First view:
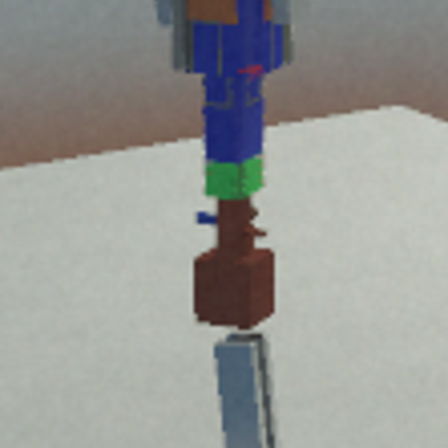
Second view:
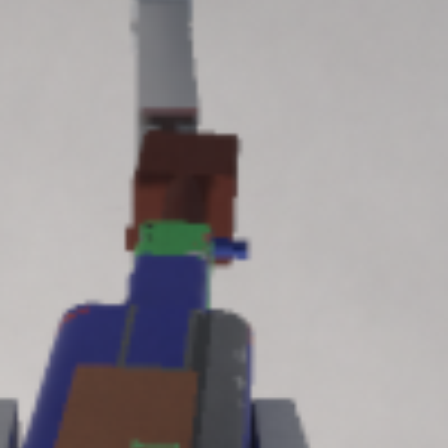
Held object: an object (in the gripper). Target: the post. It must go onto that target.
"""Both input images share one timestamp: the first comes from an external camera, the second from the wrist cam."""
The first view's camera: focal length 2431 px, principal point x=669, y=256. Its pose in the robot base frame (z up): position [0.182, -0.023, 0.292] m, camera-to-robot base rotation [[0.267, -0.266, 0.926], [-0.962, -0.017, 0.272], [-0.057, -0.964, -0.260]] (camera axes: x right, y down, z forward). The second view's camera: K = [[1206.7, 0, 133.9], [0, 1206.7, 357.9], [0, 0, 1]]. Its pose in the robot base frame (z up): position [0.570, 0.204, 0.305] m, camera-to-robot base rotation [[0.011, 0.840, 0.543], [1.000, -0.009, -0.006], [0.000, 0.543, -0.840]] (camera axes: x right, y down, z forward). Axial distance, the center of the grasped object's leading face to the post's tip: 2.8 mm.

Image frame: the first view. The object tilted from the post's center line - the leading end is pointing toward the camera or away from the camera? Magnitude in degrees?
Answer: Away, 2.6°
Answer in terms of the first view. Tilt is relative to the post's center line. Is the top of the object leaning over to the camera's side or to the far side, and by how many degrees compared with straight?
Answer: To the camera's side, 2.6 degrees.
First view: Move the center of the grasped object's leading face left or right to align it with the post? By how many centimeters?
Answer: Right, 0.08 cm
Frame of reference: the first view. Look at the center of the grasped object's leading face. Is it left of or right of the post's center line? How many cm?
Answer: Left, 0.08 cm
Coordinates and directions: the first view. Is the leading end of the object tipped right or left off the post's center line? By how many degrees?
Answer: Left, 5.4°
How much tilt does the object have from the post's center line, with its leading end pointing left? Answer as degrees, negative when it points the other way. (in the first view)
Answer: 5.4
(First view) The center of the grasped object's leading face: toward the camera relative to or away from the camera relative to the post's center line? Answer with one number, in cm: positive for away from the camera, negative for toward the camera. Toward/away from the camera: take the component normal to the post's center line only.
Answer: 0.52
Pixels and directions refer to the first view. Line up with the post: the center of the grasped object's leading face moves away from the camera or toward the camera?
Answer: Toward
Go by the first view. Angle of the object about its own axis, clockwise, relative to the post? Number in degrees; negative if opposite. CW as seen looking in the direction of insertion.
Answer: 0.6
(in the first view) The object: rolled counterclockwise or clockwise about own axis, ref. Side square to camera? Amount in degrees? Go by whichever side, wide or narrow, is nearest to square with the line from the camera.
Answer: Can't tell exactly from this view: probably between 39.0° clockwise and 9.0° clockwise. I'd look again from closer, or from another side.
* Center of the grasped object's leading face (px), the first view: x=235, y=318
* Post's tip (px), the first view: x=240, y=337
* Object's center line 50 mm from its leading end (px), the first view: x=233, y=90
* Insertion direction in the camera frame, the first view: [0.06, 0.96, 0.26]
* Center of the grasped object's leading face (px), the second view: x=190, y=175
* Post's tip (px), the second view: x=168, y=139
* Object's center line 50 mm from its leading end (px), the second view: x=159, y=370
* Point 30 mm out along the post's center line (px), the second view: x=174, y=236
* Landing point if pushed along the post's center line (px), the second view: x=189, y=167
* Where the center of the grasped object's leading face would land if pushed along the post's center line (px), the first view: x=236, y=330
